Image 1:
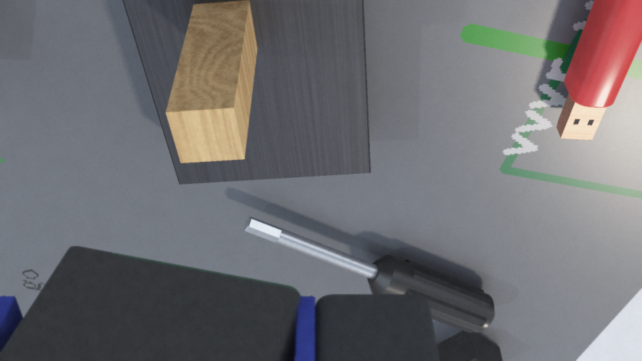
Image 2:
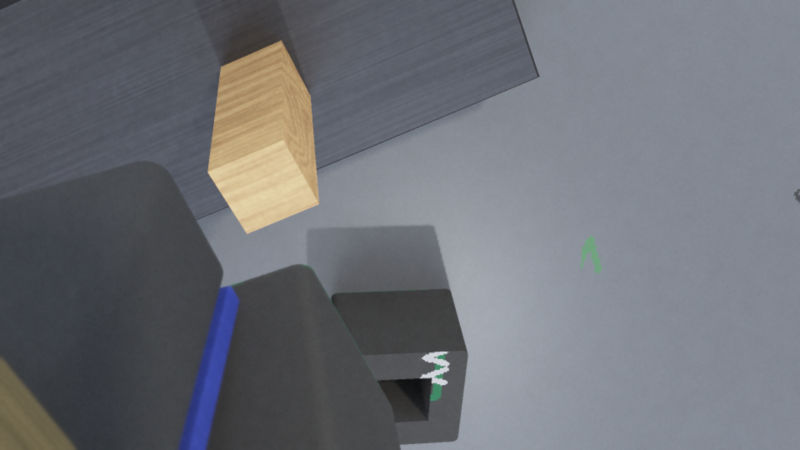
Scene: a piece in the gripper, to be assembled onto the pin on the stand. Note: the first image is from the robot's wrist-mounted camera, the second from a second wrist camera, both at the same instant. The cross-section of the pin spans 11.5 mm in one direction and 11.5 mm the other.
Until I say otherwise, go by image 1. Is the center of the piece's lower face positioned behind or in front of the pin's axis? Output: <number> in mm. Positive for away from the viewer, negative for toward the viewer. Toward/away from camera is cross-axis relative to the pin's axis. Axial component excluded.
-3.3

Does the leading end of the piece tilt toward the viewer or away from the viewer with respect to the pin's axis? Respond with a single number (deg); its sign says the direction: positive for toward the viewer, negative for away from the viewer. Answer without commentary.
3

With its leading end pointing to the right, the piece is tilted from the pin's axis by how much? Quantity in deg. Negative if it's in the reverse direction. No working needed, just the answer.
13

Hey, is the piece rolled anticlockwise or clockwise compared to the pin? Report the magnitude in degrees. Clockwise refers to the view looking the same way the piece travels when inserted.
5 degrees clockwise

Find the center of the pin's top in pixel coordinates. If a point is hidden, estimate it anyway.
(206, 136)

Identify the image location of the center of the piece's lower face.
(196, 334)

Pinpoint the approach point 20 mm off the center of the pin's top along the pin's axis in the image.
(190, 221)

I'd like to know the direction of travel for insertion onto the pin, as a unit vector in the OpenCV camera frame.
[0.00, -0.69, 0.72]

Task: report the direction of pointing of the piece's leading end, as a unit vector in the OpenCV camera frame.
[0.23, -0.67, 0.70]

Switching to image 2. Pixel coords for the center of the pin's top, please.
(264, 188)

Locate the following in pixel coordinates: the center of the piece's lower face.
(222, 386)

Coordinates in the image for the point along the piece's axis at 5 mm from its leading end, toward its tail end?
(224, 430)

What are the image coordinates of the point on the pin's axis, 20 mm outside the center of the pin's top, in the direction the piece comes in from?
(263, 274)

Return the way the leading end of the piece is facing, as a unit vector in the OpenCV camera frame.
[-0.18, -0.72, 0.67]

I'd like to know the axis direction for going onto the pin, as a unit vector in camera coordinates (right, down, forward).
[-0.12, -0.56, 0.82]

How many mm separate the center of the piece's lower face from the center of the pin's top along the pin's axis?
41.7 mm

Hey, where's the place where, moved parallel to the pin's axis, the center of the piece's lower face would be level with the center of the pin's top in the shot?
(237, 171)

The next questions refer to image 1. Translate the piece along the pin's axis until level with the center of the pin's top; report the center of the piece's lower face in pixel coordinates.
(227, 125)

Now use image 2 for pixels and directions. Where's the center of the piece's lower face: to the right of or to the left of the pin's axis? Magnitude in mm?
3.8 mm left

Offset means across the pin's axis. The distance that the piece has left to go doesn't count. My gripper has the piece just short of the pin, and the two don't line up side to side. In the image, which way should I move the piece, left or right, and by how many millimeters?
Right, 3.8 mm
